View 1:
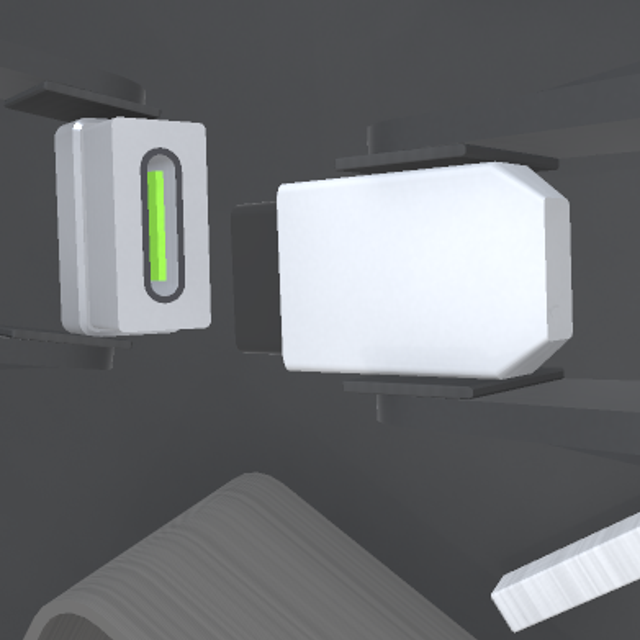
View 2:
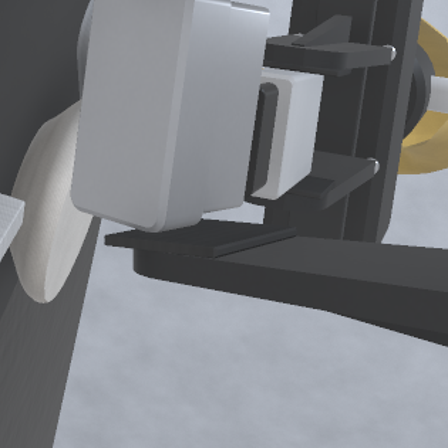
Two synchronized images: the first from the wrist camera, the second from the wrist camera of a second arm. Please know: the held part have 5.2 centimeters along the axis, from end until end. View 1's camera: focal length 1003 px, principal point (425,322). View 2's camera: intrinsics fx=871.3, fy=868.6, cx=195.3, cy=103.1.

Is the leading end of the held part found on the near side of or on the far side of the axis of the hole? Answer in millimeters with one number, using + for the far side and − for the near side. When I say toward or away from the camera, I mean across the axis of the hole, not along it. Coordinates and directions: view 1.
4

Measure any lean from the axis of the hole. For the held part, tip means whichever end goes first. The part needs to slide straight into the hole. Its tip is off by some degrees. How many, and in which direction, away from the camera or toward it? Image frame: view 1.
17 degrees, toward the camera.

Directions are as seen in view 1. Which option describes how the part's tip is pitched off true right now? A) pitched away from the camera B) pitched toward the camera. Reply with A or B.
B

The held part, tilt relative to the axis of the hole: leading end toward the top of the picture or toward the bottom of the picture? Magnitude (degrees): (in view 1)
Down, 1 degree
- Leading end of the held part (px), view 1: (242,279)
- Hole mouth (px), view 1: (163,225)
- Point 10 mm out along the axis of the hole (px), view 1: (189,223)
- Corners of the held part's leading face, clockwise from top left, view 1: (228,205), (249,206), (255,350), (234,352)
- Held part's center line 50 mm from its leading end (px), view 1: (543,269)
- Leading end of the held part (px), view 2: (248,142)
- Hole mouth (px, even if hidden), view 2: (217,101)
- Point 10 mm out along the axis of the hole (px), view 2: (248,101)
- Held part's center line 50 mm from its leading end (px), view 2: (300,119)
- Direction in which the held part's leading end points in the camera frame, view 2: [-0.31, 0.07, -0.95]
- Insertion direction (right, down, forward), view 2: [-0.57, 0.00, -0.82]
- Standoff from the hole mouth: 19 mm
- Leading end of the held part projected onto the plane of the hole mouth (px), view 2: (190,146)
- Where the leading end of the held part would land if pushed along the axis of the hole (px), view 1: (189,278)

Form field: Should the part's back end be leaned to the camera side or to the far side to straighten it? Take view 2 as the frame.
The back end should be leaned 17° to the camera side.
